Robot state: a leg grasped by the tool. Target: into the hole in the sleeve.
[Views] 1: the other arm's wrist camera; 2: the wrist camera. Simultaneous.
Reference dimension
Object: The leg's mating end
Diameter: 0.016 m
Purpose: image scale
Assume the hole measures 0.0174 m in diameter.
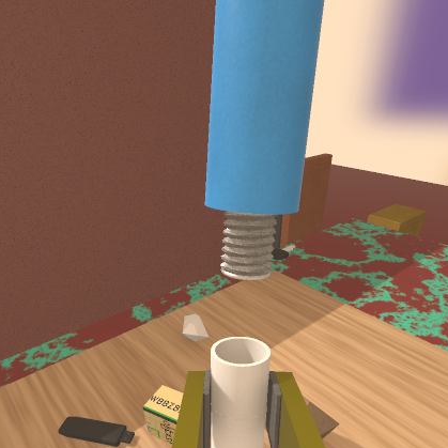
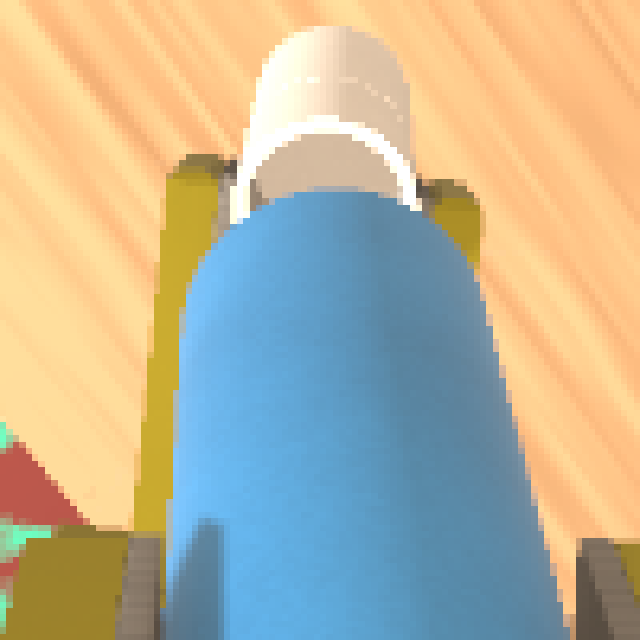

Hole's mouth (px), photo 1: [240, 350]
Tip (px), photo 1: [245, 272]
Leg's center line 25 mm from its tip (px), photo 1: [253, 187]
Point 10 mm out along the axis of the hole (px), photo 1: [241, 323]
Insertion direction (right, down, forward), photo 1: [-0.01, 0.90, 0.43]
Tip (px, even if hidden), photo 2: [328, 269]
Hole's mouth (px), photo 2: [324, 209]
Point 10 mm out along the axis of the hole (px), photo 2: [322, 235]
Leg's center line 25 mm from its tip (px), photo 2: [336, 356]
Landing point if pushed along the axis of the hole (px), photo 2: [333, 195]
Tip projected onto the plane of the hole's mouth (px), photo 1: [242, 348]
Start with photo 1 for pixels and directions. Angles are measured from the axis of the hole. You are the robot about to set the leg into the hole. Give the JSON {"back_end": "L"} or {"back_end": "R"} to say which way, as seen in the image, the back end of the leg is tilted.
{"back_end": "R"}
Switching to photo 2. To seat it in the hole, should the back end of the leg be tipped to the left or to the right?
left
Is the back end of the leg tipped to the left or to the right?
right
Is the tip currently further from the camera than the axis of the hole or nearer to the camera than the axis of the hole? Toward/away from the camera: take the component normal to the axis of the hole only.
Nearer
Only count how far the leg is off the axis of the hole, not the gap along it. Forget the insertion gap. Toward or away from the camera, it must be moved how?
Away from the camera
